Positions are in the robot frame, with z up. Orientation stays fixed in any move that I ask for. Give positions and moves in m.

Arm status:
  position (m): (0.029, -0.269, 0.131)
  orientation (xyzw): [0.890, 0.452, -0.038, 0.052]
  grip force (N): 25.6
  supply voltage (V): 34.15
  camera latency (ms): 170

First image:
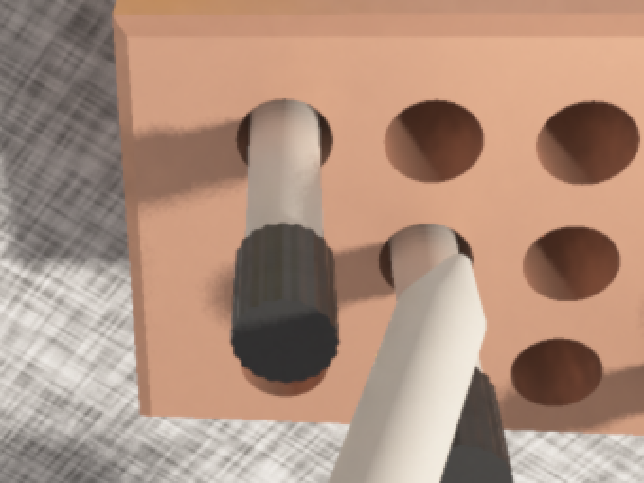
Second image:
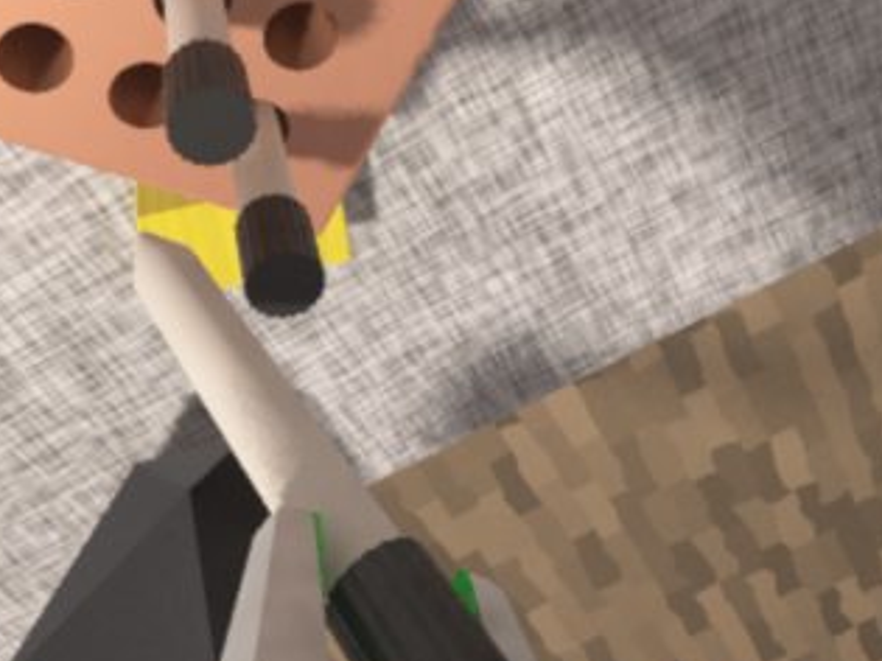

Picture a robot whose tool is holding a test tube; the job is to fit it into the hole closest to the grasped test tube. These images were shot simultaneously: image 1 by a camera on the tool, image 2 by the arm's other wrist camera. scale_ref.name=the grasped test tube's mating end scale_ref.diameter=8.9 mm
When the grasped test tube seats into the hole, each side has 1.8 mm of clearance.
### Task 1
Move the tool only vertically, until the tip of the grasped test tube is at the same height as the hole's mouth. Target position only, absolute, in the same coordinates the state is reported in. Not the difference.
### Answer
(0.029, -0.269, 0.100)
